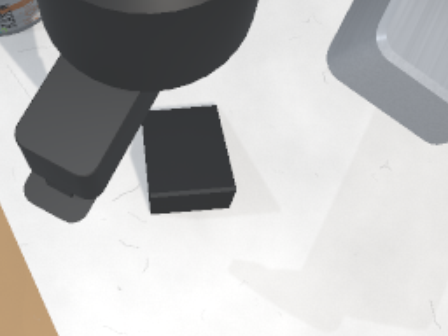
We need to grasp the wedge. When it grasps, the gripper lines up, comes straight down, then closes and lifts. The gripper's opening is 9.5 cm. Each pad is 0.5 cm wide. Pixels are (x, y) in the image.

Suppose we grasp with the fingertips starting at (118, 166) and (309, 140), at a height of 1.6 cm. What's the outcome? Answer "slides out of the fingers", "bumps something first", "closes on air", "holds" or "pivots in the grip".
holds
